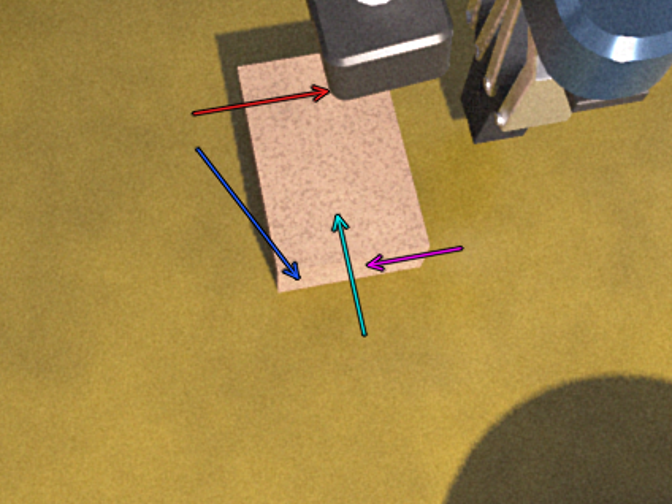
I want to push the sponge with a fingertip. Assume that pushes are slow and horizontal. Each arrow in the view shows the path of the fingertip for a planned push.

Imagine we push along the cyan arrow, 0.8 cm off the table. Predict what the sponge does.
It slides along with almost no turn.
